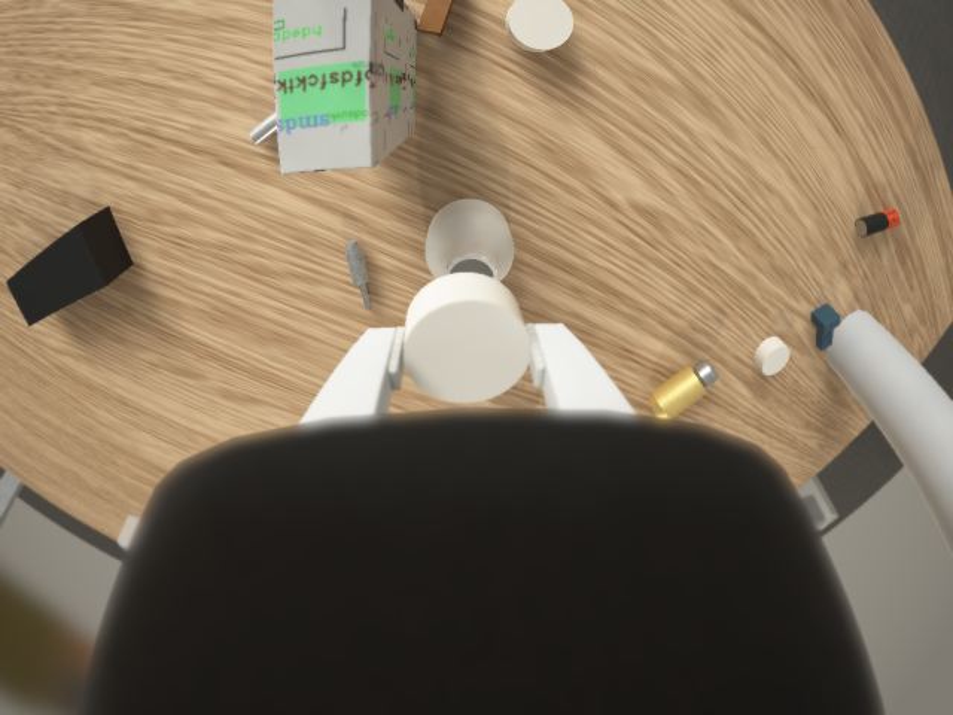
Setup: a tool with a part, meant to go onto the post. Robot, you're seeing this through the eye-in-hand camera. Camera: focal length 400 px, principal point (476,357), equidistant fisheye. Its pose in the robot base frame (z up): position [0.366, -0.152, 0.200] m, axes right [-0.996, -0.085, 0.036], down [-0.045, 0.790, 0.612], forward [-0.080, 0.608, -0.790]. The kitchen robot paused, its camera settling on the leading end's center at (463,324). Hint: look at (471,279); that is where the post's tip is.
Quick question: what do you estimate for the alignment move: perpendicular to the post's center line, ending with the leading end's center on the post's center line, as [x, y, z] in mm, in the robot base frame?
[-5.2, 21.2, 0.0]

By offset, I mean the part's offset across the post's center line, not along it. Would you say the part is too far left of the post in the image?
Yes

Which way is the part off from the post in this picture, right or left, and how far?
Left, 2.8 mm

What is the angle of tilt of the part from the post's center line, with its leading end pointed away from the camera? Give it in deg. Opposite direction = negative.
0.0

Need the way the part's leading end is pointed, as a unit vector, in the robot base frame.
[0.06, 0.01, -1.00]

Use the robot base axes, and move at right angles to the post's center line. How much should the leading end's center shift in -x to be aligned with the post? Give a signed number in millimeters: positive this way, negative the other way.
5.2

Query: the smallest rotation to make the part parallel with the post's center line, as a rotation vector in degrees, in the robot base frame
[0, 3, 0]

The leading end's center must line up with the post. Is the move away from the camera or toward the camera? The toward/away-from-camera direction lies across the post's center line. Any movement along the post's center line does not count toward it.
Away

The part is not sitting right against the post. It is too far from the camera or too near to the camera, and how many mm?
Too near to the camera, by 21.6 mm.

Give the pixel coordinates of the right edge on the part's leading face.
(520,320)

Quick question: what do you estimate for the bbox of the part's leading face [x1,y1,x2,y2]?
[406, 272, 520, 368]

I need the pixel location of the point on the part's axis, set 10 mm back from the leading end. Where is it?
(466,347)

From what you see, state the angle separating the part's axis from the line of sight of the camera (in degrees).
33.0

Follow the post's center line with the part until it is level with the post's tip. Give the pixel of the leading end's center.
(462,231)

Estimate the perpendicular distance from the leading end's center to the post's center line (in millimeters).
21.8
